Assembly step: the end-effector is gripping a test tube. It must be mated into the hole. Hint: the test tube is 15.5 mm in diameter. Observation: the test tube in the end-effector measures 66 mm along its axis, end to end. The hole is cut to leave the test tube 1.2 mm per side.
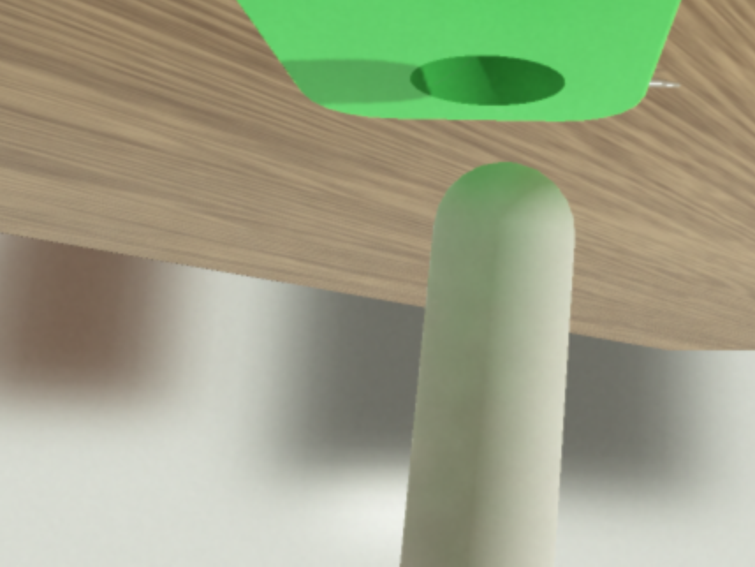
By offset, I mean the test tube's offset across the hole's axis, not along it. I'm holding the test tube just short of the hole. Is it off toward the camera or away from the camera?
It's off toward the camera.
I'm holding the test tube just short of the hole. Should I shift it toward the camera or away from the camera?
I should shift it away from the camera.
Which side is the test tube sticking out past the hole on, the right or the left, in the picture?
right
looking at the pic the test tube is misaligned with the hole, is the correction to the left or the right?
to the left
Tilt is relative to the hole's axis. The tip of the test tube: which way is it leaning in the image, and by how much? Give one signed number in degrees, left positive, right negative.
-3°
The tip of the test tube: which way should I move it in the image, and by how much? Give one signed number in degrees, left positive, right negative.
3°
